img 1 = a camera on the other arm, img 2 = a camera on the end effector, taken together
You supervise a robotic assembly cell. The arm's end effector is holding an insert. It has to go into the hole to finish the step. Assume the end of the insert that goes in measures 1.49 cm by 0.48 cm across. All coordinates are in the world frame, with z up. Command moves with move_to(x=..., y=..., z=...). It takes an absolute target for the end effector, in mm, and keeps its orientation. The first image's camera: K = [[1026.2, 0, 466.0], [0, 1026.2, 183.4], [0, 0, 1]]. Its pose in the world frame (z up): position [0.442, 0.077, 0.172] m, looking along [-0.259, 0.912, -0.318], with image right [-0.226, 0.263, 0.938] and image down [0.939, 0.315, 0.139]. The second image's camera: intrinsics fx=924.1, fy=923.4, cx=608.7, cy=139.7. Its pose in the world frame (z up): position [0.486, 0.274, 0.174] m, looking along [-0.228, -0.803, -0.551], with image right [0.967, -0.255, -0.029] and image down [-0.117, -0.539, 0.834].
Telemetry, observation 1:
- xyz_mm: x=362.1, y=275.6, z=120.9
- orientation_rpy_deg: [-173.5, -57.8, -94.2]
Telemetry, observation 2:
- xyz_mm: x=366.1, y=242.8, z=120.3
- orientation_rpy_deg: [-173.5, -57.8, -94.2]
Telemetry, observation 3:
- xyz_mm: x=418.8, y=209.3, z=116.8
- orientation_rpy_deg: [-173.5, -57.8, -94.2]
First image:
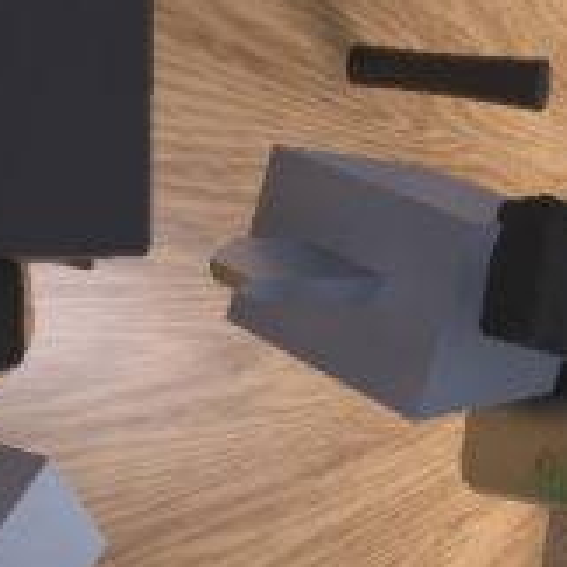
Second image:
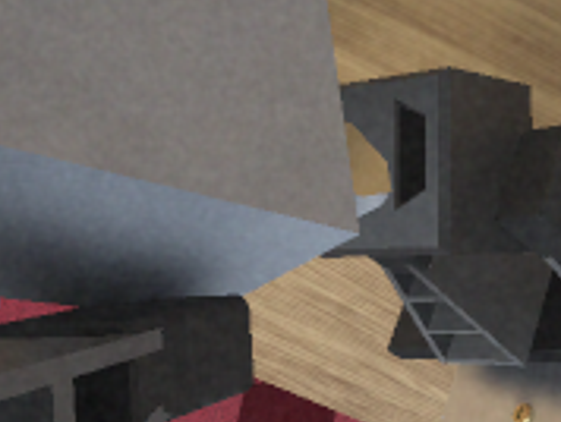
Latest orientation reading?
[-173.5, -57.8, -94.2]
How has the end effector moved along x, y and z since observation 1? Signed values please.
x=56.7, y=-66.3, z=-4.1
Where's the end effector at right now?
x=418.8, y=209.3, z=116.8
